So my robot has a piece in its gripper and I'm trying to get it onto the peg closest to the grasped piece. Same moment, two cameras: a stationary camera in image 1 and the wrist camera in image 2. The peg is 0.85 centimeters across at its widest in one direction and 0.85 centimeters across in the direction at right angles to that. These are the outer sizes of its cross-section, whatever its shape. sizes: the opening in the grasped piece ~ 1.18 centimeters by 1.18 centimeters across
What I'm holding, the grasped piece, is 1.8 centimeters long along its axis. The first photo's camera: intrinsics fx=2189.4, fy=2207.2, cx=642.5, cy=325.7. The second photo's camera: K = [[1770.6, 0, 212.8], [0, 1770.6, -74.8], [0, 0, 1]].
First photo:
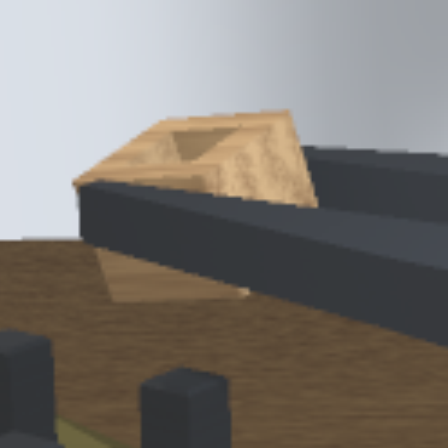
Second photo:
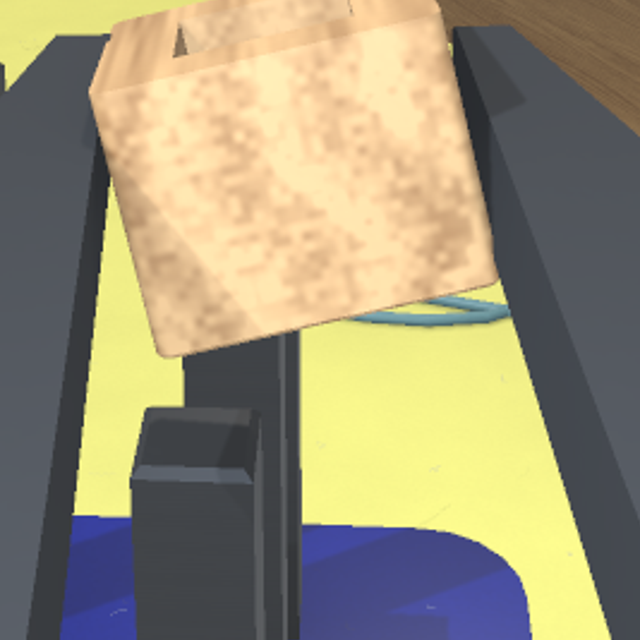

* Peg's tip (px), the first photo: [184, 377]
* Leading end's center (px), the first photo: [220, 265]
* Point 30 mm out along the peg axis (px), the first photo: [177, 158]
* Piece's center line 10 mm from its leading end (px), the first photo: [199, 197]
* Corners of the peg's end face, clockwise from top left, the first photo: [146, 379], [181, 366], [222, 375], [187, 389]
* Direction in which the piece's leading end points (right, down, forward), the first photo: [0.21, 0.89, 0.40]
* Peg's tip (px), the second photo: [197, 436]
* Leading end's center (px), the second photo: [322, 264]
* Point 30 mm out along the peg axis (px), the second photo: [185, 41]
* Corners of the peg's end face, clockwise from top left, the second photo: [152, 405], [251, 409], [244, 468], [140, 465]
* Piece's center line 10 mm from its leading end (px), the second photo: [288, 125]
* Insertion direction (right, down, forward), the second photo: [0.02, 0.95, 0.31]
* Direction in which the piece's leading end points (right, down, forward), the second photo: [0.24, 0.96, 0.14]
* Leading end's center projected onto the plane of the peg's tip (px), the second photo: [322, 435]
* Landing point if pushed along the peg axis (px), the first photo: [222, 360]

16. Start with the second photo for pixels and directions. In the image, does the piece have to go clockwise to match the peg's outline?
Yes.

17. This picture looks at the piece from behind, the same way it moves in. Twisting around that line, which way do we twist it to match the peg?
Clockwise.

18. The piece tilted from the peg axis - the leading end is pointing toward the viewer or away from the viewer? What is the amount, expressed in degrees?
10 degrees toward

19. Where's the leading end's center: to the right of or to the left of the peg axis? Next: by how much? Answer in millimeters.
8.9 mm right

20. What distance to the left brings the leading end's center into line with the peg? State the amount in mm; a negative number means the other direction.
+8.9

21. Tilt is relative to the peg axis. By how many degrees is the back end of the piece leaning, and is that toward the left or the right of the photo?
13°, toward the left.

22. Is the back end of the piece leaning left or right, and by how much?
Left, 13°

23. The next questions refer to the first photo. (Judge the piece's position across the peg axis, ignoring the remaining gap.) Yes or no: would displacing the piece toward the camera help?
Yes

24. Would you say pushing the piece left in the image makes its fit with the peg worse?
No

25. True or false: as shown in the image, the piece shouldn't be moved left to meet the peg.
False
